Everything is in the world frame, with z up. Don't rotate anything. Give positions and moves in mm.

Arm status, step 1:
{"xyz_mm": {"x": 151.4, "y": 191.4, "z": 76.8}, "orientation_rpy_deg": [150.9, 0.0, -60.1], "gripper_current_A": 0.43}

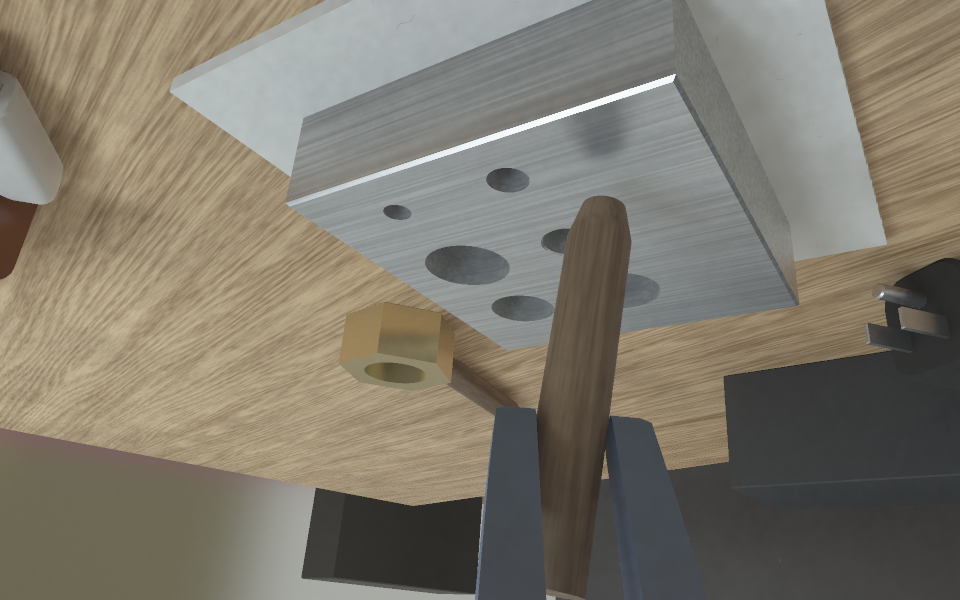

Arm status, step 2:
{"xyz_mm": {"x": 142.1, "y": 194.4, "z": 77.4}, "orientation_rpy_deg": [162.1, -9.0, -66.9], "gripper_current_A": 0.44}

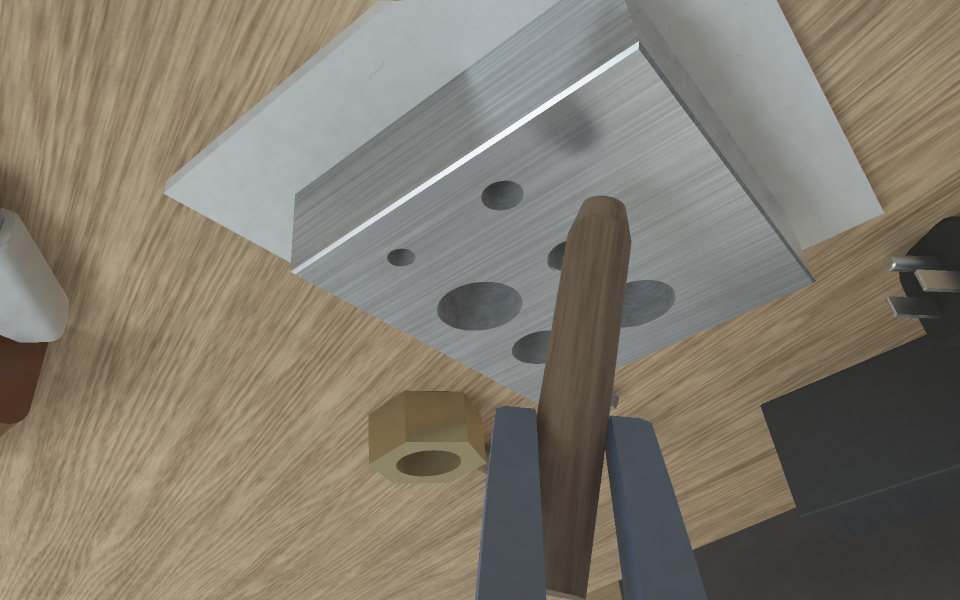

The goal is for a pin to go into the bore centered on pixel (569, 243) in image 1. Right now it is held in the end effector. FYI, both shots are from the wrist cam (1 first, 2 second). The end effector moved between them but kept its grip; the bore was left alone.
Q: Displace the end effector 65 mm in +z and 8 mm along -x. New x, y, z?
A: {"x": 134.1, "y": 194.4, "z": 142.4}
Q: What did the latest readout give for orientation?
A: [162.1, -9.0, -66.9]
